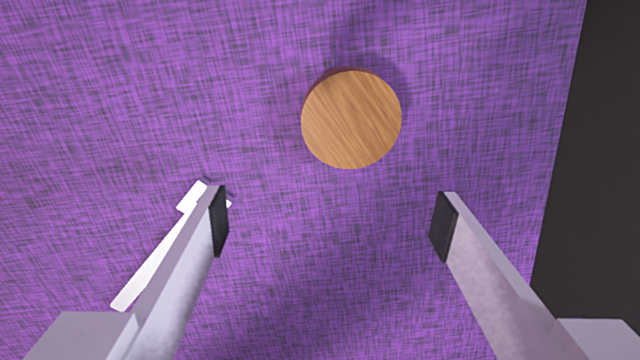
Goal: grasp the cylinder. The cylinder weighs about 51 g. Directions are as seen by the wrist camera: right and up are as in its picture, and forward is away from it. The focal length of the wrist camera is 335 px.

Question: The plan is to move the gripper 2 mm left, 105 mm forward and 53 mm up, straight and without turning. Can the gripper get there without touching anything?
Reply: No

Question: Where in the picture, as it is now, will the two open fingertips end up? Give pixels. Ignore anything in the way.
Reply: [264, 123] and [381, 127]

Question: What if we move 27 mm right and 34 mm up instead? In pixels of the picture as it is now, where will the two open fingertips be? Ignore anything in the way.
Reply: [293, 125] and [496, 132]

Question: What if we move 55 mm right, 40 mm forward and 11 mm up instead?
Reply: [351, 181] and [509, 185]

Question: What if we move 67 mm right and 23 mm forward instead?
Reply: [378, 204] and [552, 209]
